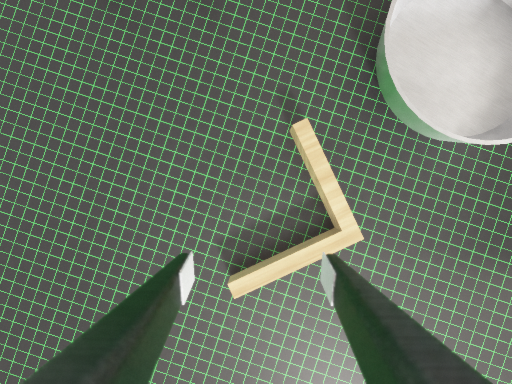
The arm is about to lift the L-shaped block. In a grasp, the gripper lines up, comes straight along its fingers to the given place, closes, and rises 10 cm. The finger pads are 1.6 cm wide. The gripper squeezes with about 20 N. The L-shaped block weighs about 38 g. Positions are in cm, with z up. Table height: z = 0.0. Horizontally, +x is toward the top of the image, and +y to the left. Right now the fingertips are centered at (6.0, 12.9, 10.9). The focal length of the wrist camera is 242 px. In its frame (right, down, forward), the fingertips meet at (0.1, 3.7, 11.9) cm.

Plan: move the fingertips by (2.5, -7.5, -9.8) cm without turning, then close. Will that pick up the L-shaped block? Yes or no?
Yes

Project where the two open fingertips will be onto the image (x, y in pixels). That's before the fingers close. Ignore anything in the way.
(306, 206) and (376, 206)

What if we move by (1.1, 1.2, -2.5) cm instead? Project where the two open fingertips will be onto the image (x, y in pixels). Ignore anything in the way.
(185, 234) and (290, 234)

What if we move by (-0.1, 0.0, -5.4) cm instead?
(213, 244) and (301, 244)

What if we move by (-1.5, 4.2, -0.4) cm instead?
(114, 293) and (237, 294)

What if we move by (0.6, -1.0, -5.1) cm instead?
(227, 235) and (316, 235)

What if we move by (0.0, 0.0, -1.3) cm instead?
(200, 258) and (314, 259)

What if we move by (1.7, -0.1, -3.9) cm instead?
(210, 221) and (306, 222)

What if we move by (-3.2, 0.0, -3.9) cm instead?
(209, 297) and (305, 297)

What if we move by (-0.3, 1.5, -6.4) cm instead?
(195, 244) and (278, 244)
